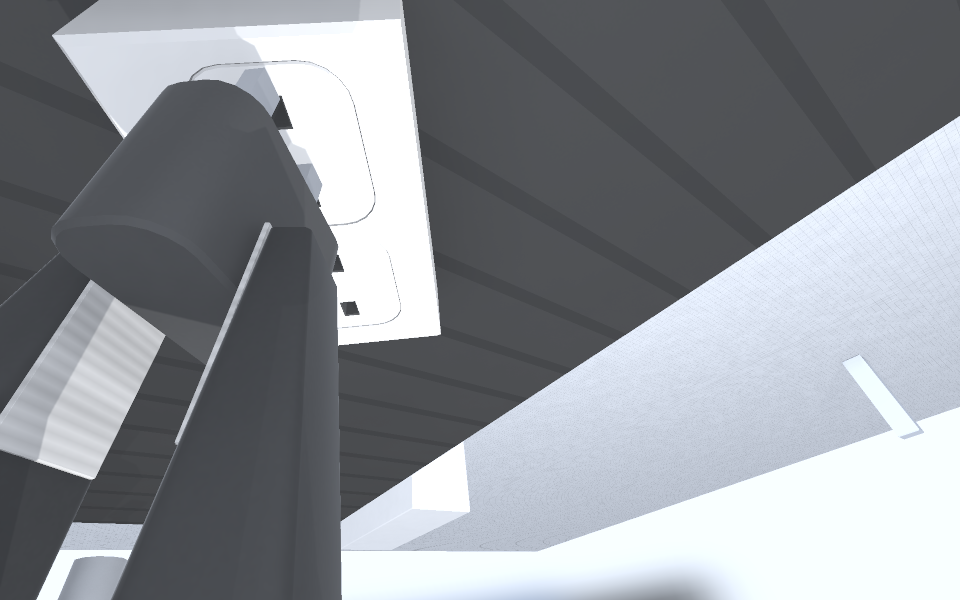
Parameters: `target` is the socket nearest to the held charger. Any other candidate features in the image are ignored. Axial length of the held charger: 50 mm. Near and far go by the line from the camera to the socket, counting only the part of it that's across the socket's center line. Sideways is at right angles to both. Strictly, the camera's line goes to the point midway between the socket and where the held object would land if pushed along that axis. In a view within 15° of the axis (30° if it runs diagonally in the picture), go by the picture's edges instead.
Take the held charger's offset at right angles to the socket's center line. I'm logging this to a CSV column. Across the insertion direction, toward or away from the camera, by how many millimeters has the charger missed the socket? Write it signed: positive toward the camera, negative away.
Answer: 8.4

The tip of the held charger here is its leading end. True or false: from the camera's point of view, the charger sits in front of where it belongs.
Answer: True

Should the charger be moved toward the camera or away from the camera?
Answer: away from the camera

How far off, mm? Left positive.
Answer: 2.1 mm

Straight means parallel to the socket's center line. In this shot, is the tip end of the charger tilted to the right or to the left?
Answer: It's tilted to the right.

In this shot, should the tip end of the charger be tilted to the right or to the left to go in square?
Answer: It should be tilted to the left.

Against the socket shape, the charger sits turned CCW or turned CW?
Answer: CCW

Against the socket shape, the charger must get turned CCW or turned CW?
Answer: CW

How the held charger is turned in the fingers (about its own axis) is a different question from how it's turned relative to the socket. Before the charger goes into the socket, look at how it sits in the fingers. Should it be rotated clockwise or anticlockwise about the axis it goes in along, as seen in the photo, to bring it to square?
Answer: It should be rotated clockwise.

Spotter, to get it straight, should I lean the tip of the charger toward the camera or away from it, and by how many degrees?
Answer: Away from the camera, 7°

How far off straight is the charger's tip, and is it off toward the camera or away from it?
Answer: 7°, toward the camera
